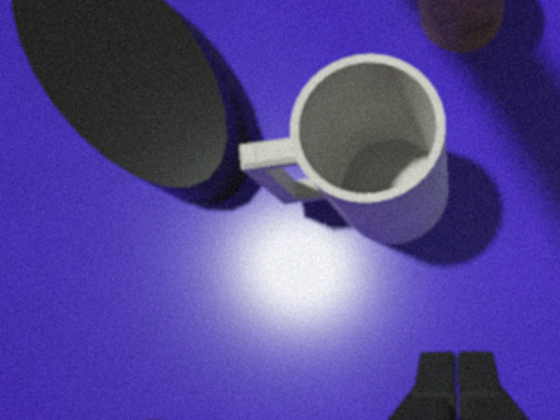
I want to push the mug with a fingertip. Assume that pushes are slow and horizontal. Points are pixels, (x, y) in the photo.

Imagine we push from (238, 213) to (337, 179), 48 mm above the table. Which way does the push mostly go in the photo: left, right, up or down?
right

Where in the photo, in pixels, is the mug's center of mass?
(371, 168)

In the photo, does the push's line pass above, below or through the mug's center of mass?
Through it

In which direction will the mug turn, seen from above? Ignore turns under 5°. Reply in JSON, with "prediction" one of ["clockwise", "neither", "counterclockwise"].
{"prediction": "neither"}
